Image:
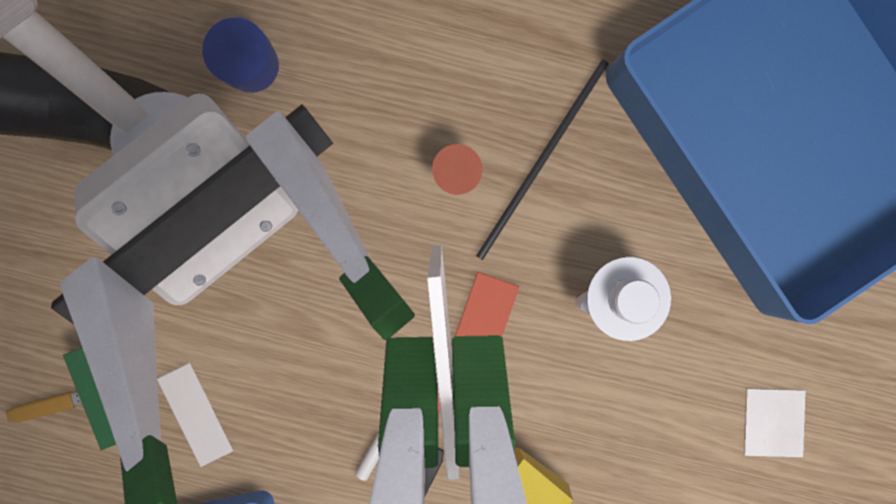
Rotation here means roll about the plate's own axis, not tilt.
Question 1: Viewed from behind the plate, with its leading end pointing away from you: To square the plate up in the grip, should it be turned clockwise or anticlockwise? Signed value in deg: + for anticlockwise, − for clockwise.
-4
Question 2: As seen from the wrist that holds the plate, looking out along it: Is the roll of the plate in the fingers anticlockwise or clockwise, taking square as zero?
Anticlockwise
